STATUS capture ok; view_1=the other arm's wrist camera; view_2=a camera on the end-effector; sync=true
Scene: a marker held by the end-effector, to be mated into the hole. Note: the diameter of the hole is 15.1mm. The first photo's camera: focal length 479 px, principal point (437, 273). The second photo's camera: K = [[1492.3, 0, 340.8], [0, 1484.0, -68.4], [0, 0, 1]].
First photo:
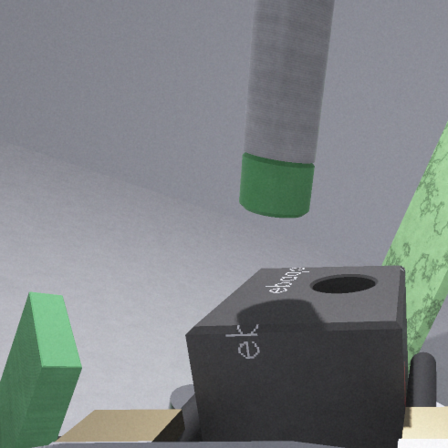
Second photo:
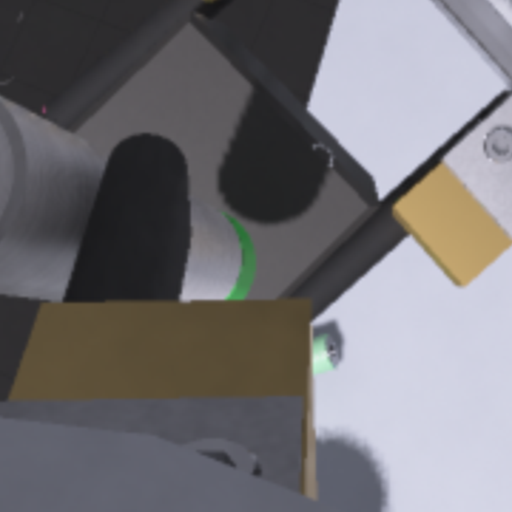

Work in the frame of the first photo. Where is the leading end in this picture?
(274, 210)
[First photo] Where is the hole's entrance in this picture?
(344, 283)
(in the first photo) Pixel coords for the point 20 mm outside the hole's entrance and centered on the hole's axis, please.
(338, 200)
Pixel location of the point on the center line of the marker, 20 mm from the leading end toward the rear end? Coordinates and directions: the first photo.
(283, 115)
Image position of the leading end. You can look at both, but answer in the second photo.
(203, 264)
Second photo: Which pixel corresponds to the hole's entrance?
(124, 210)
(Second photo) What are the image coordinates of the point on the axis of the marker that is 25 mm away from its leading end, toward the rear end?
(160, 250)
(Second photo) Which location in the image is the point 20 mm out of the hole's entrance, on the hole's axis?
(102, 224)
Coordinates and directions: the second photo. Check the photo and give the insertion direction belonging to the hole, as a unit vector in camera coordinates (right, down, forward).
[0.00, 0.09, 1.00]
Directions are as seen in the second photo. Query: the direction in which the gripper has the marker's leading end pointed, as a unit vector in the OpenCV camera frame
[0.11, 0.28, 0.95]
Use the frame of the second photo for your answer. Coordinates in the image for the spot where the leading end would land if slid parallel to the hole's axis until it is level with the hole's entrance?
(215, 247)
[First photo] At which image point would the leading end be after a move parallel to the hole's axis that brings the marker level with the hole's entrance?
(282, 291)
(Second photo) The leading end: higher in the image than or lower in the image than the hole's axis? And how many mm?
5.3 mm lower
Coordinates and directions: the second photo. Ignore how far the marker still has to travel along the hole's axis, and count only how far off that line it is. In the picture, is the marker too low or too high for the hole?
It's too low in the picture.
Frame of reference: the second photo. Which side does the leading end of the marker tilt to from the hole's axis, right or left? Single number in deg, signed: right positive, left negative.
6
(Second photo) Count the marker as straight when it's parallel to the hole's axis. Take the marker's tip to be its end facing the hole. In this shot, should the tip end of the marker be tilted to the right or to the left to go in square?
It should be tilted to the left.
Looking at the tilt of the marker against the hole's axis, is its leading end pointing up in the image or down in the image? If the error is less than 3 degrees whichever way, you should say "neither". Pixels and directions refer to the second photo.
down
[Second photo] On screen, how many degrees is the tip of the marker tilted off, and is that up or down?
11°, down
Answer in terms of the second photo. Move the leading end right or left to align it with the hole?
left
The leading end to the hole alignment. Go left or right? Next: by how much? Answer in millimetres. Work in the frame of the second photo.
13.3 mm left
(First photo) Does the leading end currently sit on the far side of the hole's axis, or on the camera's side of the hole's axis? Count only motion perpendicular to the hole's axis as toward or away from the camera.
camera's side
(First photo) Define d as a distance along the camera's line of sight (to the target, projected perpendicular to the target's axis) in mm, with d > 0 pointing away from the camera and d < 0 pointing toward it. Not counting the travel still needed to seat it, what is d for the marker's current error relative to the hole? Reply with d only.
-2.9
